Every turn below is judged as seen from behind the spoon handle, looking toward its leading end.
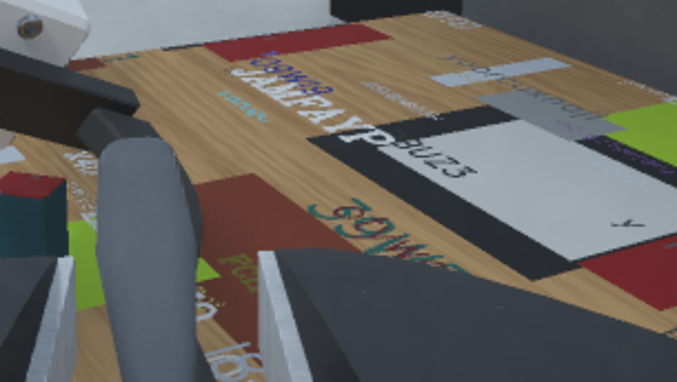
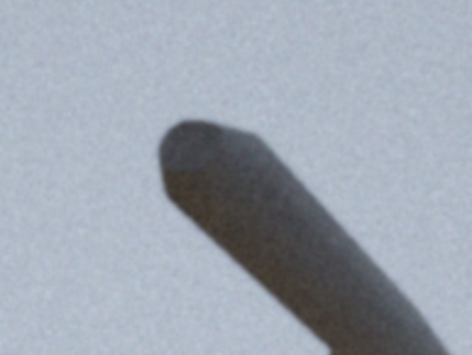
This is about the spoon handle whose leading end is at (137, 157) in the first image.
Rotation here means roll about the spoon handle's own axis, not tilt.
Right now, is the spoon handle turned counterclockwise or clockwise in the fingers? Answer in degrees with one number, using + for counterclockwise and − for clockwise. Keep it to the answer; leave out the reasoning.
+2
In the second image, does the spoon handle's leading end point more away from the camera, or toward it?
Toward
